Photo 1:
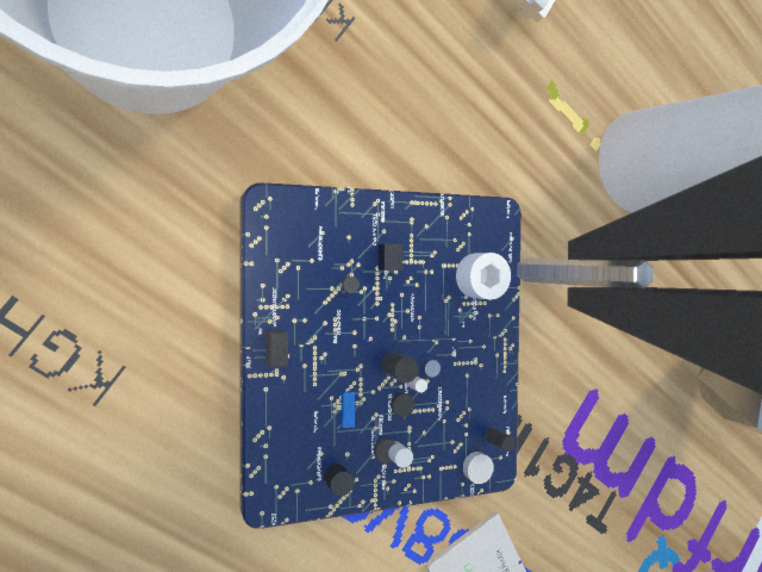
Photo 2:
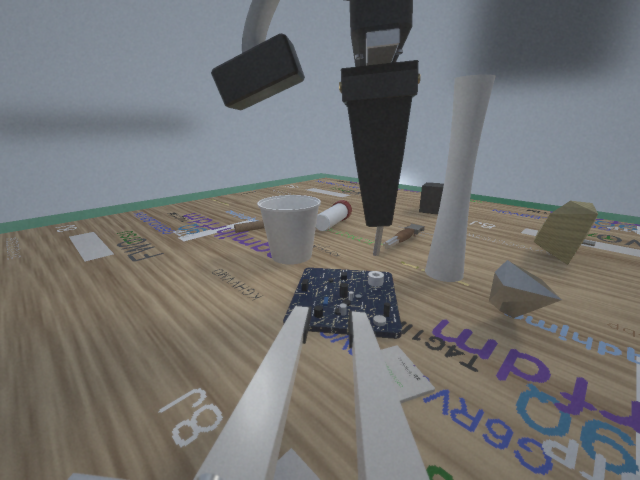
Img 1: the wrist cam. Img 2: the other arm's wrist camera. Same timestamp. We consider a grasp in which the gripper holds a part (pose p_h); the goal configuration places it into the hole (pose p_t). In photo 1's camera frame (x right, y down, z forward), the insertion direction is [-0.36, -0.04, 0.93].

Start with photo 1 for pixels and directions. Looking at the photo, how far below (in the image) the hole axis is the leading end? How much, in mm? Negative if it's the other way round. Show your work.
Leading end at [524, 269], hole at [490, 276]
Gap along the axis ≈ 15.4 mm
Pushed straight in, it lands at [487, 269]
Its miss has a component of 6.8 px toward the top of the picture
Scale that way ≈ 4.07 px/mm
Offset = 6.8 / 4.07 = 1.7 mm
=> -1.7

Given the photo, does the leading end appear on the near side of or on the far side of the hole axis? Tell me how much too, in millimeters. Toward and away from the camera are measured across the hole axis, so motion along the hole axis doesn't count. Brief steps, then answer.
Photo 1: leading end at [524, 269], hole at [490, 276]
Photo 2: leading end at [375, 255], hole at [376, 274]
Let g be the gap along the axis, d the offset away from photo 1's camera, and s the offset downward in photo 1
s ≈ -1.7 mm
In photo 1 it looks 7.2 mm out along the axis: 0.53 g + 0.85 d + 0.01 s = 7.2
In photo 2 it looks 14.4 mm out along the axis: 0.89 g + 0.02 d - 0.45 s = 14.4
Solving: g = 15.3 mm, d = -1.1 mm
=> Near side, 1.1 mm

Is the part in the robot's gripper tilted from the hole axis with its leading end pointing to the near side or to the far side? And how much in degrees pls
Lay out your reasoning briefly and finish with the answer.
Leading end at [524, 269]
30 mm back along its center line: [637, 274]
If it were straight, that would be at [627, 271]
The difference has a component of 10.4 px to the far side
At about 4.48 px/mm, that's 10.4 / 4.48 = 2.3 mm
Its rear end leans asin(2.3 / 30) = 4° that way, so its leading end points to the near side
=> Near side, 4 degrees
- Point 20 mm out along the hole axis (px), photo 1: [541, 278]
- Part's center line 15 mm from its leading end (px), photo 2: [378, 236]
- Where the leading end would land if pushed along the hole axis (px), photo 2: [374, 273]
